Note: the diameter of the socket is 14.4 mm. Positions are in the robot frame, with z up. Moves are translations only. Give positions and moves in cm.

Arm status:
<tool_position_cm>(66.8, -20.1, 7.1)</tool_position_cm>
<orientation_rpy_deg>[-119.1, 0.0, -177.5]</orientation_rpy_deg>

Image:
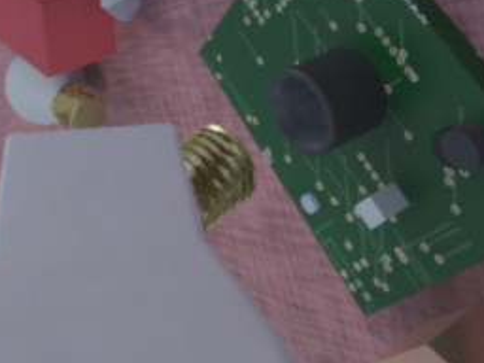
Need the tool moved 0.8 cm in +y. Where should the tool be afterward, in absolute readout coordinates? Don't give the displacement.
(66.8, -19.3, 7.1)
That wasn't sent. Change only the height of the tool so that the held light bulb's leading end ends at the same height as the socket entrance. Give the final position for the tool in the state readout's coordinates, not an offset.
(66.8, -20.1, 4.8)
